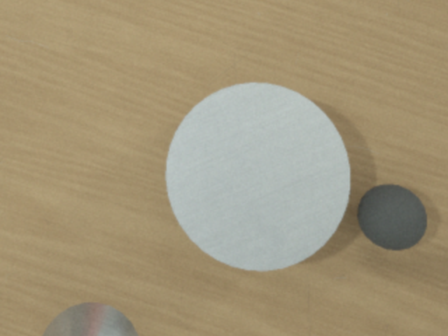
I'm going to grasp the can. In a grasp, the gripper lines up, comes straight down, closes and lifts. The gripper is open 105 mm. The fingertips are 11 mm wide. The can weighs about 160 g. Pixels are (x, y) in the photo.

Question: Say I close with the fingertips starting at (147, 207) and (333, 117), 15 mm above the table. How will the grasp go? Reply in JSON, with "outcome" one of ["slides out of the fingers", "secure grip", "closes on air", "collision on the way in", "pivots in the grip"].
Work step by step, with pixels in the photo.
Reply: Way in: clear.
The fingers overlap it by 20 mm from their tips.
Width at the pads: 84 mm
Once gripped, the pads press on it head-on.
Weight: about 160 g
Center of mass: (252, 172), 7 mm horizontally from the middle of where it's gripped
The pads can hold that.
Answer: {"outcome": "secure grip"}
